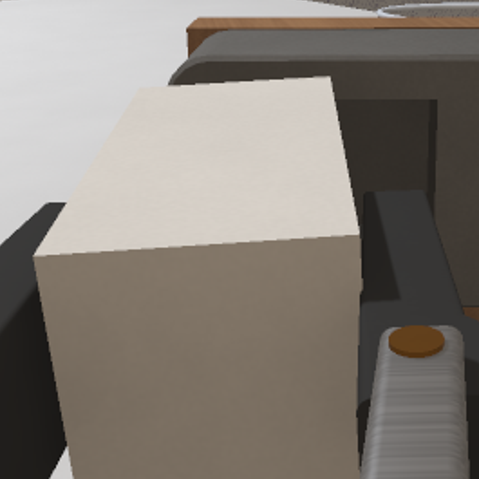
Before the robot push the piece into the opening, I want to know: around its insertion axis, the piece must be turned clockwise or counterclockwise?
Clockwise

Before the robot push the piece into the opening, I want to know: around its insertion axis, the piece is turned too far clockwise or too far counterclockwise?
Too far counterclockwise

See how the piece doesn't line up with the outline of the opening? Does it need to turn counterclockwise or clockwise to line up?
clockwise

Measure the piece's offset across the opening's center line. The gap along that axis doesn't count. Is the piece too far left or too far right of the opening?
left

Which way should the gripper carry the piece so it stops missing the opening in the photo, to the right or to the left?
It should carry it to the right.

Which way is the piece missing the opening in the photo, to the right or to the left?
It's missing it to the left.

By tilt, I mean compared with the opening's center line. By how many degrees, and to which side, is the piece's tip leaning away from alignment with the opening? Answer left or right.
5.0 degrees, left

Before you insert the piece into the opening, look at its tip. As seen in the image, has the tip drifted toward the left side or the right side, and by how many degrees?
The left side, 5.0 degrees
